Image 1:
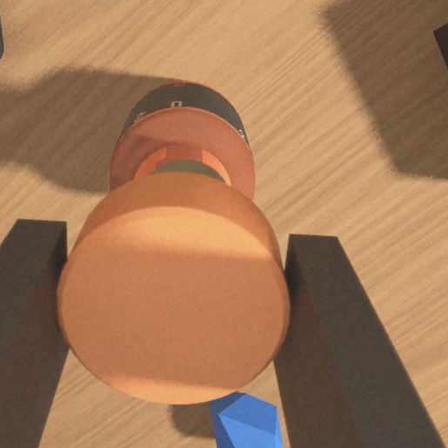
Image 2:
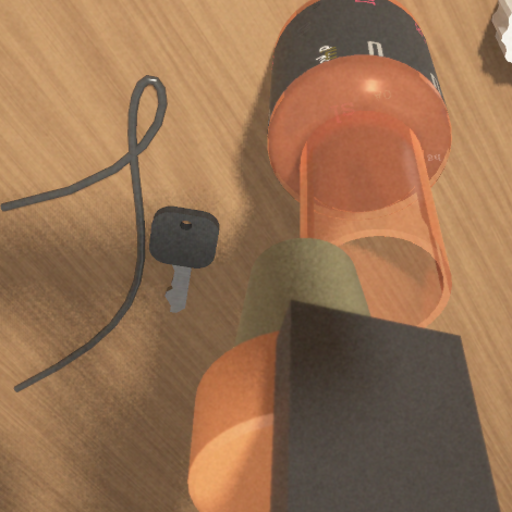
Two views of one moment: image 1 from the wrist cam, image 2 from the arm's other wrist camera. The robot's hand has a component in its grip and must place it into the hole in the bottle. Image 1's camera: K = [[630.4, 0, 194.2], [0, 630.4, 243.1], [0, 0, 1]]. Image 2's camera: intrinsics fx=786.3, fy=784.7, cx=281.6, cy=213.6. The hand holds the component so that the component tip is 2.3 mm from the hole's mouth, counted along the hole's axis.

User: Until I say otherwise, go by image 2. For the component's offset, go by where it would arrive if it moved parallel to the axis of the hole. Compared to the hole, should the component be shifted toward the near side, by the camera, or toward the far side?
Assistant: Toward the far side, 5.6 mm.
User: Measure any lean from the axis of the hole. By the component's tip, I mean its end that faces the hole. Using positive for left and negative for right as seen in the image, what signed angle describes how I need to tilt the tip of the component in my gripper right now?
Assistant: -1.6°
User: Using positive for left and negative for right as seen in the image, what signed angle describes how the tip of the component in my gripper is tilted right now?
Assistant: 1.6°
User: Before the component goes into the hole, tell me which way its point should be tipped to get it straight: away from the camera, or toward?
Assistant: Away
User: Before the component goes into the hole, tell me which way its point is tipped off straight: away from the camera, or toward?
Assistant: Toward
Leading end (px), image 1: (185,203)
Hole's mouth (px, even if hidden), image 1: (178,259)
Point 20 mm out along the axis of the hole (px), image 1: (176,304)
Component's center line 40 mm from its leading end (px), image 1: (173,304)
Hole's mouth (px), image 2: (375,289)
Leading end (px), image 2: (303,278)
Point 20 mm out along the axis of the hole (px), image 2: (384,369)
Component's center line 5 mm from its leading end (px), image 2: (304,297)
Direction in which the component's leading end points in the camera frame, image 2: [-0.01, -0.62, 0.78]
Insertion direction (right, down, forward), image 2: [0.02, -0.59, 0.81]
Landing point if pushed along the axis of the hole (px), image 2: (303,270)
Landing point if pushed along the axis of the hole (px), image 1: (185,199)
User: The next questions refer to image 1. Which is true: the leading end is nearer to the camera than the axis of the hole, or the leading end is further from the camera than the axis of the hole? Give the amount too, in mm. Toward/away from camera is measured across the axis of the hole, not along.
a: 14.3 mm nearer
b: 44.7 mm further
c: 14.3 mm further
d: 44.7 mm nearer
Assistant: a
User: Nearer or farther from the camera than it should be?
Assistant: nearer
